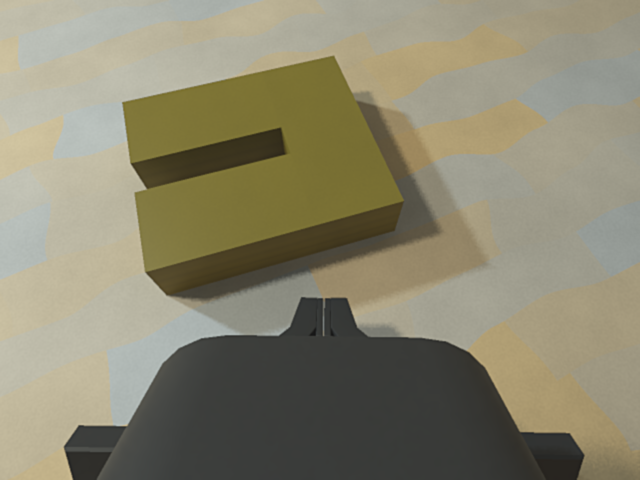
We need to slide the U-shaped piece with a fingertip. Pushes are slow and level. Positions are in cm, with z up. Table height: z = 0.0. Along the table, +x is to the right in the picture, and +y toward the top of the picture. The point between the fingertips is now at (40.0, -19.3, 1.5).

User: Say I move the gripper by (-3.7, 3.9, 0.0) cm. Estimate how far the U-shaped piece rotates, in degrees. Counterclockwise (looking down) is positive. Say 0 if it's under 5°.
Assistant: -24

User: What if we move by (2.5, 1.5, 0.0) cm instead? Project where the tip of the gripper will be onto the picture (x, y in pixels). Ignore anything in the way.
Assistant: (403, 267)

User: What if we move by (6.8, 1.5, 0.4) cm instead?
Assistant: (548, 262)

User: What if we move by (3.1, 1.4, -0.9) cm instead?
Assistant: (419, 282)

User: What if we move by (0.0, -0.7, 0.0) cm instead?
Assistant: (323, 338)
